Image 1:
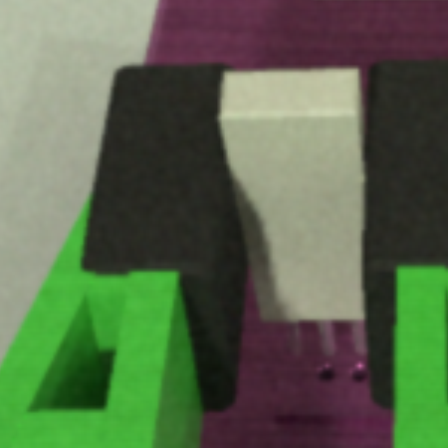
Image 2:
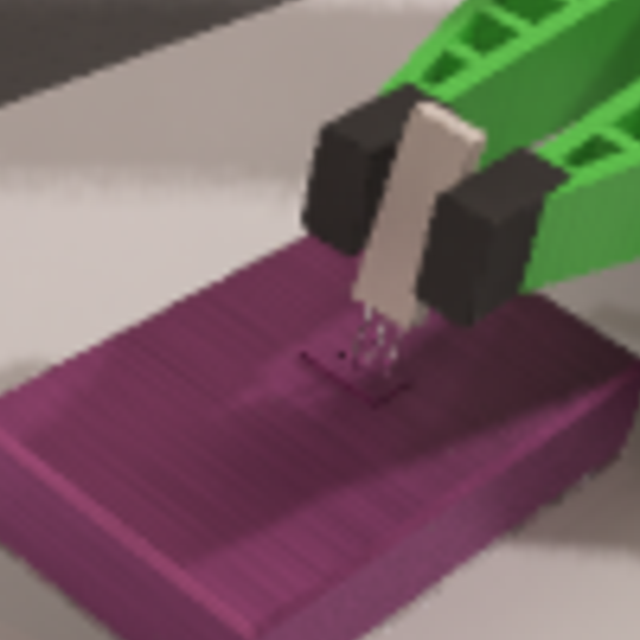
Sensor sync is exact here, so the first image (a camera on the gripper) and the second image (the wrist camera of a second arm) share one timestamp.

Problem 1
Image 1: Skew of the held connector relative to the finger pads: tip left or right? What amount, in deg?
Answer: 1 degree right
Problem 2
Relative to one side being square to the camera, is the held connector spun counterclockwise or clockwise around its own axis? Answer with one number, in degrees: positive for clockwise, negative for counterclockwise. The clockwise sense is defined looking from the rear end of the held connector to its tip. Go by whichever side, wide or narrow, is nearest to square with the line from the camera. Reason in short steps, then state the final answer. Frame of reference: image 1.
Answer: Across its tip, its midline runs from (290, 350) to (368, 348)
Square to the camera, that would run from (290, 356) to (367, 342)
So it's rolled about 10° clockwise
Answer: 10
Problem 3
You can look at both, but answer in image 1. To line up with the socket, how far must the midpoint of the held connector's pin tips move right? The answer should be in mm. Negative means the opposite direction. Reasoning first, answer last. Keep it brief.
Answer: Tip at (329, 349), socket at (359, 373)
Gap along the axis ≈ 2.1 mm
Pushed straight in, it lands at (330, 365)
Its miss has a component of 27.6 px left
Scale that way ≈ 12.93 px/mm
Offset = 27.6 / 12.93 = 2.1 mm
Answer: 2.1
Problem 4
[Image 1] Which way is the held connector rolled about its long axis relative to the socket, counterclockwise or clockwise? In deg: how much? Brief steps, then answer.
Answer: Across its tip, its midline runs from (290, 350) to (368, 348)
Matched to the socket, that would run from (290, 348) to (367, 350)
So it's rolled about 2° counterclockwise
Answer: 2 degrees counterclockwise
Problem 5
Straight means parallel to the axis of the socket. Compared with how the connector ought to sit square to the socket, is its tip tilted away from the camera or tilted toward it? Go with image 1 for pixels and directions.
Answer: Away from the camera
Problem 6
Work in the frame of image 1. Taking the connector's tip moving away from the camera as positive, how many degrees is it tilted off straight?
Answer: 8°
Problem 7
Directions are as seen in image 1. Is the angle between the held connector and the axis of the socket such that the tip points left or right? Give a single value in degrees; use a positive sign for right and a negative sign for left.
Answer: 1
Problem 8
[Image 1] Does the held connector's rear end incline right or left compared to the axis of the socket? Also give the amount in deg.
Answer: 1 degree left
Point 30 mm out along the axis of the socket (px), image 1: (337, 110)
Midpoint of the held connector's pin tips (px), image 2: (370, 362)
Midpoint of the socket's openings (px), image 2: (356, 364)
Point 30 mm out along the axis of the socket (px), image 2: (403, 164)
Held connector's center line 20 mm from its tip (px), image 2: (415, 224)
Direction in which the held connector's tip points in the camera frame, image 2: [-0.27, 0.81, 0.52]
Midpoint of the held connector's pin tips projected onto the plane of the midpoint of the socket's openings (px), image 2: (367, 375)
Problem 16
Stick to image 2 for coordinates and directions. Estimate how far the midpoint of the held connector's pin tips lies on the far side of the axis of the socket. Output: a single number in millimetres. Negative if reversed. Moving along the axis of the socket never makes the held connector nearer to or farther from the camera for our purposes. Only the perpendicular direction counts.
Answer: -1.8
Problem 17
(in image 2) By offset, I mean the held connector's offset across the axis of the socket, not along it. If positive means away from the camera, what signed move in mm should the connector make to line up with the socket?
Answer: +1.8 mm
